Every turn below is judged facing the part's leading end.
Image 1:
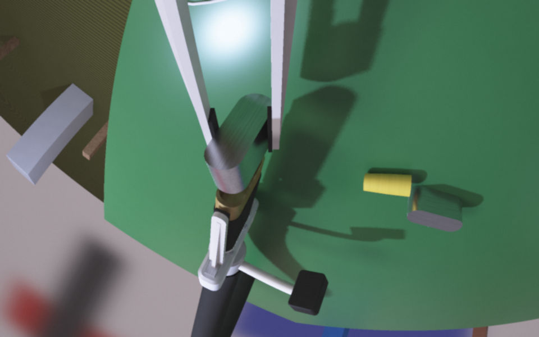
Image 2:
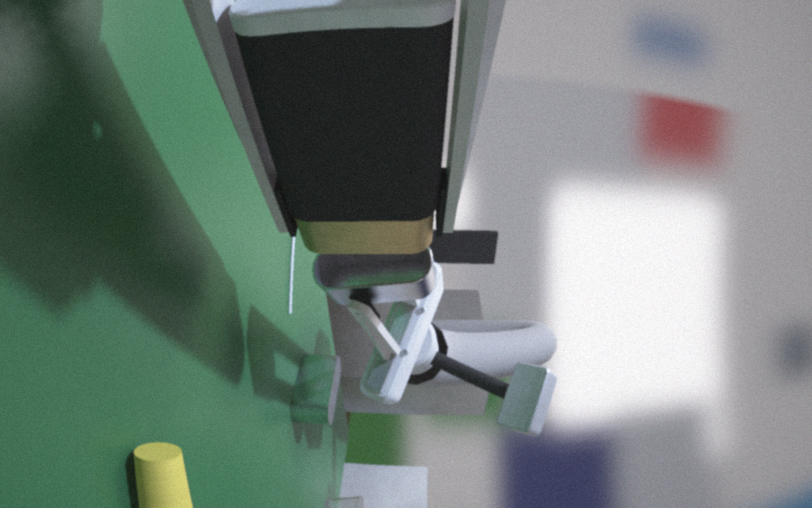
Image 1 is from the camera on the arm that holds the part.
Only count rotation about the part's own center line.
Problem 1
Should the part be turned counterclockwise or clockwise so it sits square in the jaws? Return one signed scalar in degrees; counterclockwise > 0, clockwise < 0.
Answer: -25

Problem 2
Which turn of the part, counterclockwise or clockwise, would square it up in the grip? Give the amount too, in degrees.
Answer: 25° clockwise

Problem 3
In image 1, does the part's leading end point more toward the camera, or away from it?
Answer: away
